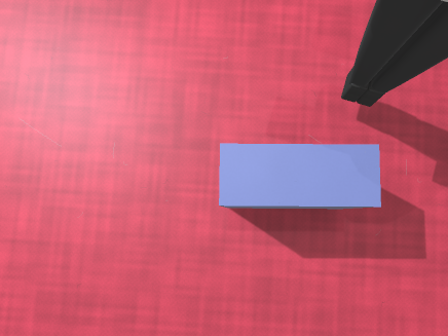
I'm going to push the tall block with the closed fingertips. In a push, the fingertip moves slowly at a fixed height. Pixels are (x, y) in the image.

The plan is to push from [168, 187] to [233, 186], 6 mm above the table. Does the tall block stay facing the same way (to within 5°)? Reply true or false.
true
